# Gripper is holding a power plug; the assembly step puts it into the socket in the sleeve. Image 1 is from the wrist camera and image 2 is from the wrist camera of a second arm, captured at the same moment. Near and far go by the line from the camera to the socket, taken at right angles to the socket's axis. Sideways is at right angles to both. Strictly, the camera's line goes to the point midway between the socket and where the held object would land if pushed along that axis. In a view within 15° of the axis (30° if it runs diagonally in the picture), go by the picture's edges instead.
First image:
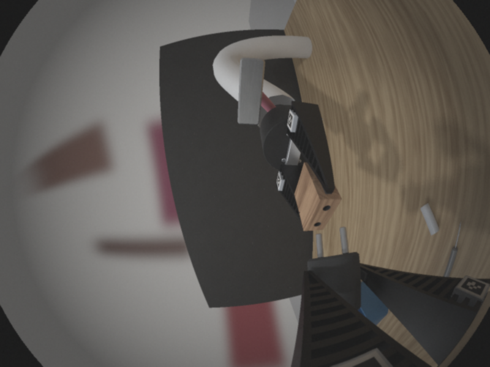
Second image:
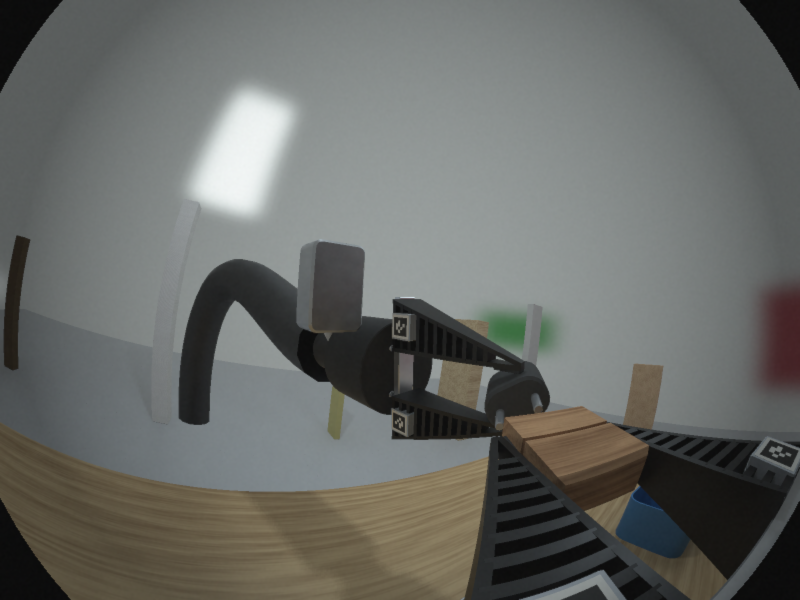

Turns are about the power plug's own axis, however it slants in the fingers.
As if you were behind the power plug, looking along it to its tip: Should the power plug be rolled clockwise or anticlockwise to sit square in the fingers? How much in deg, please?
29 deg anticlockwise
